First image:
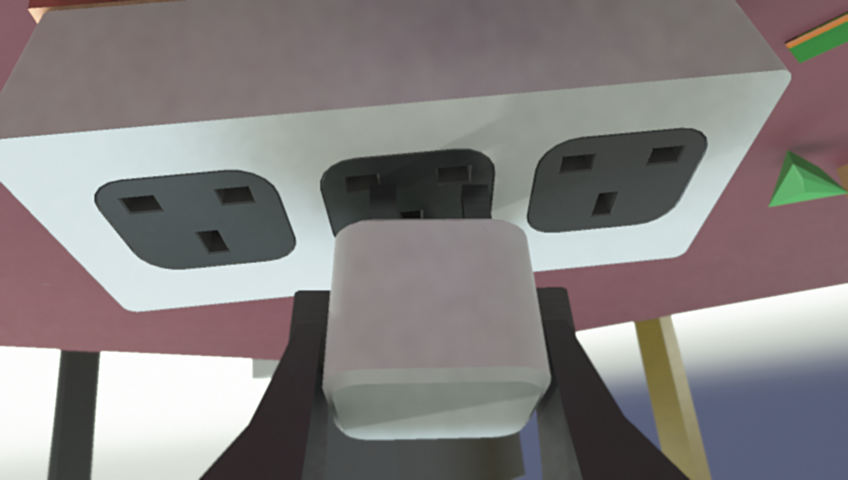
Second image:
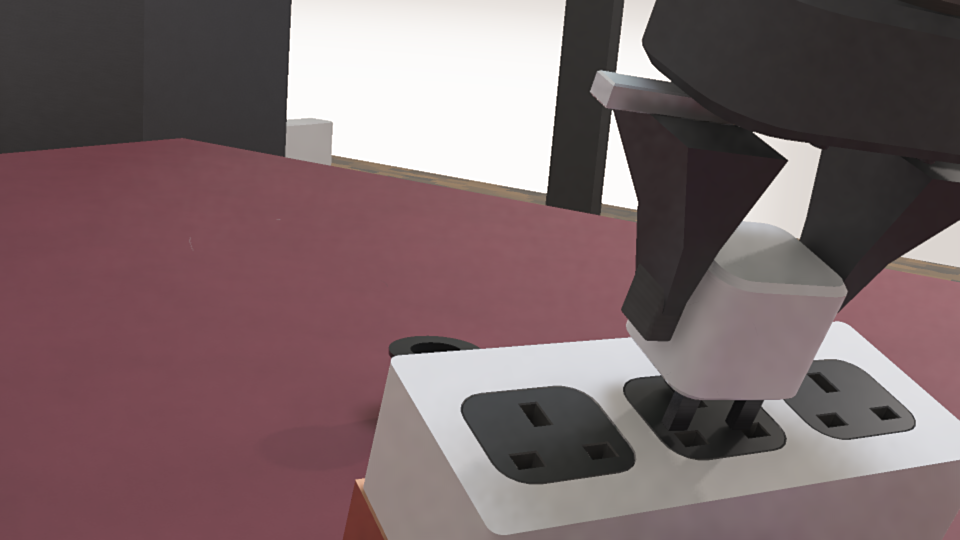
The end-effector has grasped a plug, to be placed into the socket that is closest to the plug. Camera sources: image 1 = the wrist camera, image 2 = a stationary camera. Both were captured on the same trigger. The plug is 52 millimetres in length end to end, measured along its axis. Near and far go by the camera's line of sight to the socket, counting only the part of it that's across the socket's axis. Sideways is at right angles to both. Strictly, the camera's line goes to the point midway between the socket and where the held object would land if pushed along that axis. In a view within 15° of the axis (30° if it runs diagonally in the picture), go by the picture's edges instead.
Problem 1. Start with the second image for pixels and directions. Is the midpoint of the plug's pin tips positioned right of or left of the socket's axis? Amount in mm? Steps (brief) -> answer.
Tip at (688, 405), socket at (704, 413)
Gap along the axis ≈ 1.1 mm
Pushed straight in, it lands at (687, 408)
Its miss has a component of 17.3 px left
Scale that way ≈ 3.58 px/mm
Offset = 17.3 / 3.58 = 4.8 mm
Final answer: 4.8 mm left
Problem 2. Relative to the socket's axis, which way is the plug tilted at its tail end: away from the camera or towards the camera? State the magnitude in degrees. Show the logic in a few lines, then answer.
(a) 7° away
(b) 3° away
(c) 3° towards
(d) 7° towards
Tip at (688, 405)
50 mm back along its center line: (756, 256)
If it were straight, that would be at (746, 257)
The difference has a component of 4.1 px away from the camera
At about 1.55 px/mm, that's 4.1 / 1.55 = 2.6 mm
Its tail end leans asin(2.6 / 50) = 3° that way, so its tip points towards the camera
Final answer: b
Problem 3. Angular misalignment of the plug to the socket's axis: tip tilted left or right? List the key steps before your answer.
Tip at (688, 405)
50 mm back along its center line: (756, 256)
If it were straight, that would be at (746, 257)
The difference has a component of 9.0 px right
At about 3.86 px/mm, that's 9.0 / 3.86 = 2.3 mm
Its tail end leans asin(2.3 / 50) = 3° that way, so its tip points left
Final answer: Left
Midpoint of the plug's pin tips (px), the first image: (427, 213)
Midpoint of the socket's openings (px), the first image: (410, 205)
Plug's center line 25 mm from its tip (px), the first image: (431, 297)
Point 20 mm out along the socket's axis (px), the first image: (417, 271)
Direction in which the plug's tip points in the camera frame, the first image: [-0.03, -0.81, 0.58]
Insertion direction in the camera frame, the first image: [-0.10, -0.81, 0.58]
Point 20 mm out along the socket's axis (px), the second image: (726, 356)
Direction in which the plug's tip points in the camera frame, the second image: [-0.28, 0.85, 0.45]
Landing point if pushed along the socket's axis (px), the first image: (427, 210)
